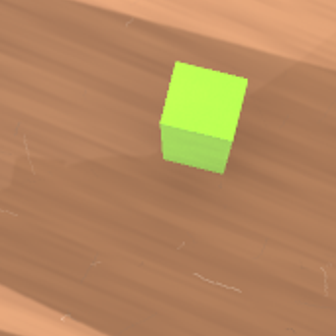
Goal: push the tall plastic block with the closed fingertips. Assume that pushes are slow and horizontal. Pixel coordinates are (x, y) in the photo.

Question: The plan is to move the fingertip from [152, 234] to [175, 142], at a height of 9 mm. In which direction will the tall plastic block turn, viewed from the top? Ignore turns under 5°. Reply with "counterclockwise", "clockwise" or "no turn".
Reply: clockwise
